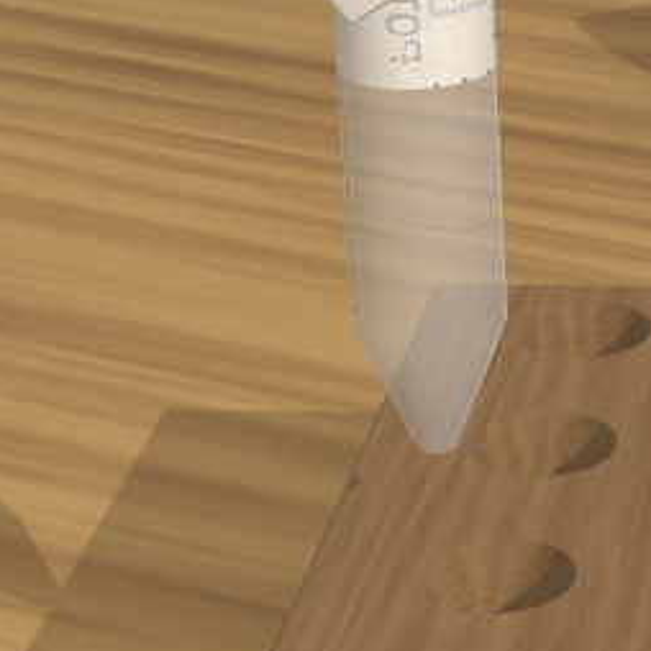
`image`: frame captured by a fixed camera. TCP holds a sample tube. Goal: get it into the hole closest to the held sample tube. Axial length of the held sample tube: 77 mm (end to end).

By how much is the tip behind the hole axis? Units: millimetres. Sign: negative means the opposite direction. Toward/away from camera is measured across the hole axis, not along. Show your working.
Tip at (437, 446), hole at (497, 575)
Gap along the axis ≈ 10.8 mm
Pushed straight in, it lands at (443, 545)
Its miss has a component of 33.4 px away from the viewer
Scale that way ≈ 4.75 px/mm
Offset = 33.4 / 4.75 = 7.0 mm
=> 7.0
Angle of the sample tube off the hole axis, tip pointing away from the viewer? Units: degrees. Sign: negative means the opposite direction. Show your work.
Tip at (437, 446)
30 mm back along its center line: (421, 153)
If it were straight, that would be at (418, 158)
The difference has a component of 5.5 px away from the viewer
At about 3.85 px/mm, that's 5.5 / 3.85 = 1.4 mm
Its top leans asin(1.4 / 30) = 3° that way, so its tip points toward the viewer
=> -3
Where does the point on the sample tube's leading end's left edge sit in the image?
(418, 447)
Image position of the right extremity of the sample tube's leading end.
(456, 445)
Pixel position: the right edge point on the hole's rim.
(577, 570)
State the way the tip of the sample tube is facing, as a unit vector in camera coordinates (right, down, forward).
[0.01, 0.93, 0.36]
